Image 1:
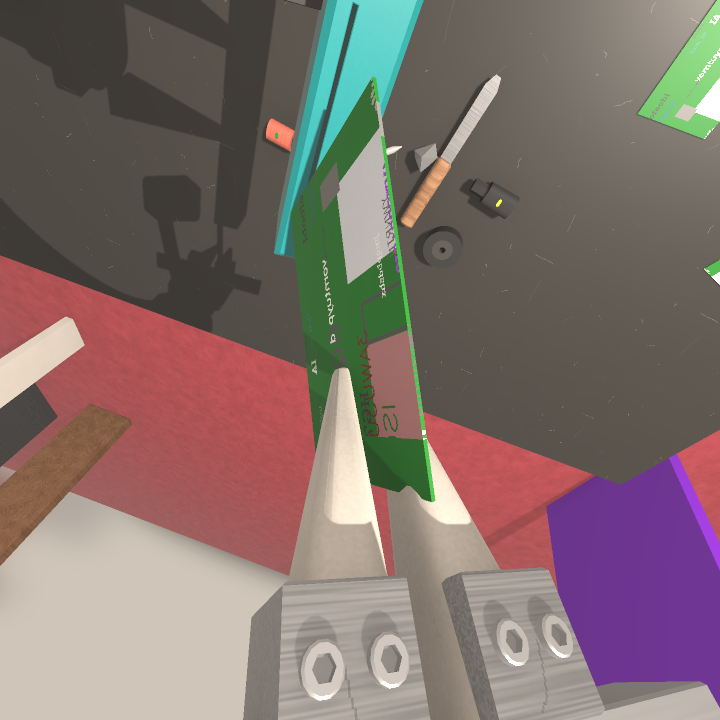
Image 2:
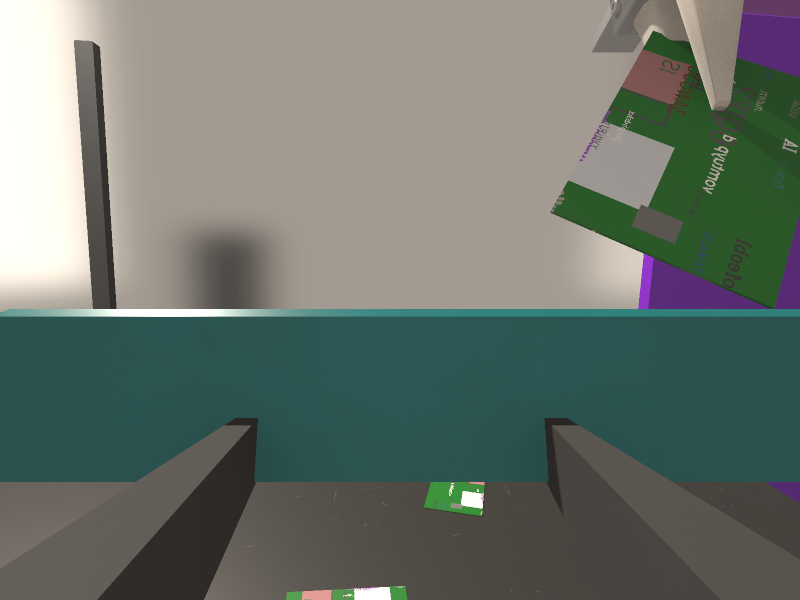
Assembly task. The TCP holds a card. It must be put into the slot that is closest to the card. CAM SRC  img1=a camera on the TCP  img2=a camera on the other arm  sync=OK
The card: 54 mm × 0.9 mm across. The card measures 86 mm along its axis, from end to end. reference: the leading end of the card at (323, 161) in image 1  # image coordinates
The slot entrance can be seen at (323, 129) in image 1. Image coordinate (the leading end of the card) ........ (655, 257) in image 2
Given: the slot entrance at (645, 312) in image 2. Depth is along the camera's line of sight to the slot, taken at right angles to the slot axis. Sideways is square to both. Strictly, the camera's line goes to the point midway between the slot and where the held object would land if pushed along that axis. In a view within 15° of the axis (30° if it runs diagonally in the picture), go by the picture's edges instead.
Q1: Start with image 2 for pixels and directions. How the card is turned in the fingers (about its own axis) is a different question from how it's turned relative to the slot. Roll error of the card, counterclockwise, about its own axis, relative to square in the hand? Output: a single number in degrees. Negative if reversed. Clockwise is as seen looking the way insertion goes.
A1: -9

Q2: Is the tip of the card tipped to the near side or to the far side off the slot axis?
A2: Near side

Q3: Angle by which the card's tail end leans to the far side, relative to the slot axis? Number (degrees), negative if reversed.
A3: 28
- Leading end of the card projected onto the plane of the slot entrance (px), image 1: (321, 144)

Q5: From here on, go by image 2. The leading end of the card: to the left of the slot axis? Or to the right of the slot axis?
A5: Right

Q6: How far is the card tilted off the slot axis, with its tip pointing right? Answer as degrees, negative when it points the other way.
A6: -20

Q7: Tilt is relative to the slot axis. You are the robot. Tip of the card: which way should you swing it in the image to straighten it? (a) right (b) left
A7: a
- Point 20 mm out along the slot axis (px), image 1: (326, 153)

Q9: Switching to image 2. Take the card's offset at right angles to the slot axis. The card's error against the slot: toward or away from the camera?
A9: Away
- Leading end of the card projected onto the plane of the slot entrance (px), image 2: (662, 313)
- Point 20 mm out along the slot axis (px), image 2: (636, 231)

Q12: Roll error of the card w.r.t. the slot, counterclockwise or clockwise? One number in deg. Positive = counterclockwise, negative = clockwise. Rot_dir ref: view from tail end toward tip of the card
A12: -5

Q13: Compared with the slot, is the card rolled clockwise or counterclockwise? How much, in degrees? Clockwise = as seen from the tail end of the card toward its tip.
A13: Clockwise, 5 degrees
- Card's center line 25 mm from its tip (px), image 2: (684, 188)
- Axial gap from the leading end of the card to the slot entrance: 13.5 mm

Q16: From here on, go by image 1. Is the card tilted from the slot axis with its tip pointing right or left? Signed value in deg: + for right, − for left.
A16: 0

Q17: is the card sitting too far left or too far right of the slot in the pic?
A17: too far left

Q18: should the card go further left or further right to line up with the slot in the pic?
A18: further right
